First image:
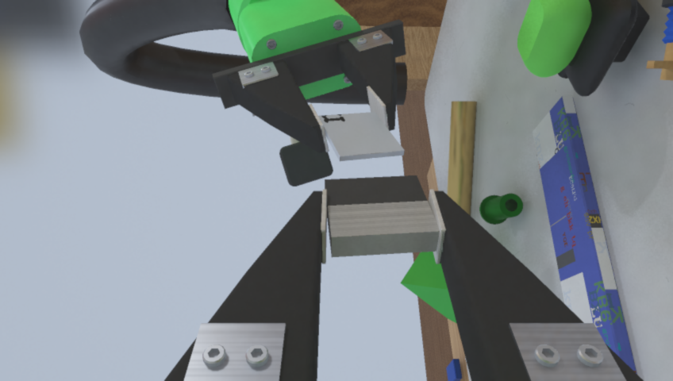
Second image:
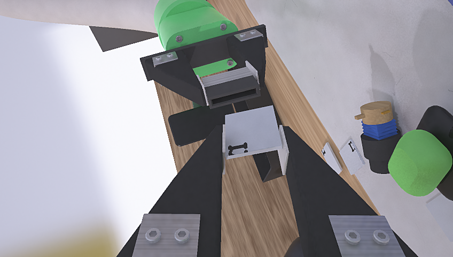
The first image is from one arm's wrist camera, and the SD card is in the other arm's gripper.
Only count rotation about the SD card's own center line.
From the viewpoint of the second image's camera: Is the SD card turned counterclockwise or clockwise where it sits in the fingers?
counterclockwise
